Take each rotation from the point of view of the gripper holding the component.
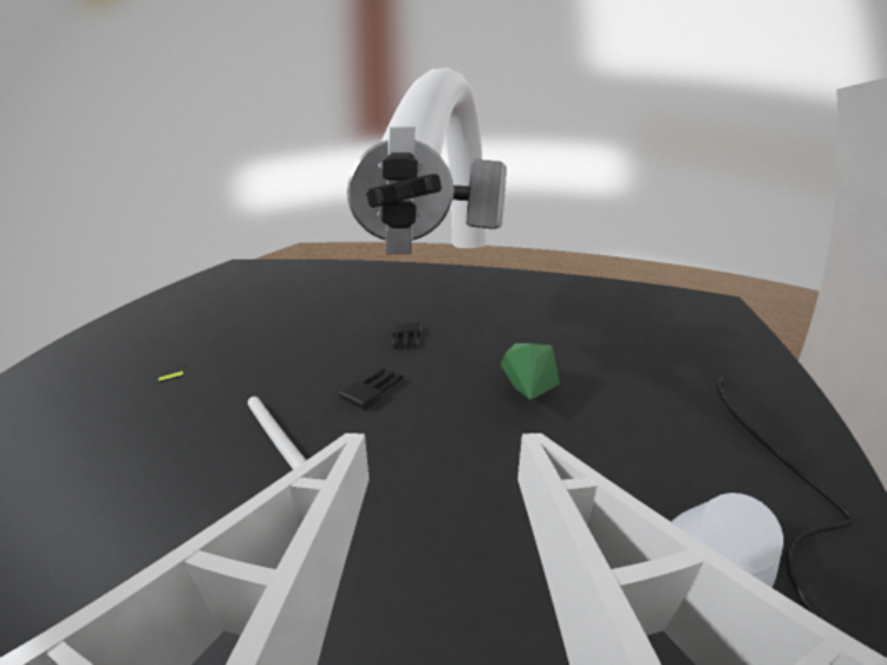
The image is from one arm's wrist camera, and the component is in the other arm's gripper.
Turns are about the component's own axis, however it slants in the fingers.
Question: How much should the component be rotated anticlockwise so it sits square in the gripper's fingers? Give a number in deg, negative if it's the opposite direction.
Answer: 14
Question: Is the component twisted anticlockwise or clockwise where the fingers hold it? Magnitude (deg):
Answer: Clockwise, 14°
